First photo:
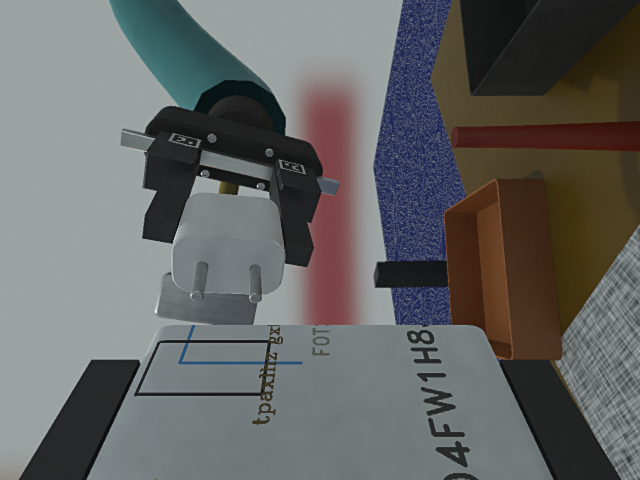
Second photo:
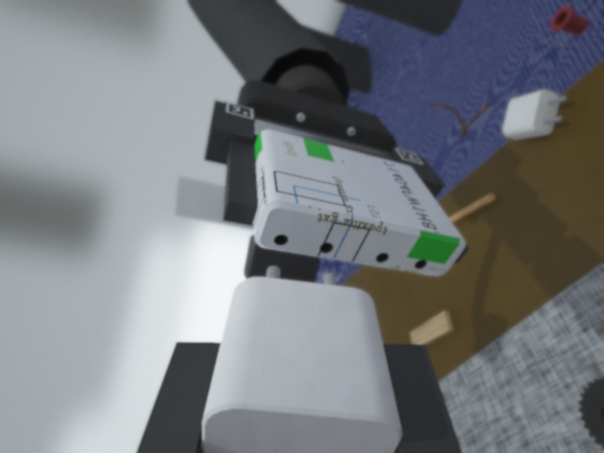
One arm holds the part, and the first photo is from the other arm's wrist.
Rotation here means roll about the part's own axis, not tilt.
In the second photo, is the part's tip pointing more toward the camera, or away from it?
Away

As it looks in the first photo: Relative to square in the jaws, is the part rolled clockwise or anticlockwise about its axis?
Anticlockwise

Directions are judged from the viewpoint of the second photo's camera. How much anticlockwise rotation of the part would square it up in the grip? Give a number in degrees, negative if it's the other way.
8
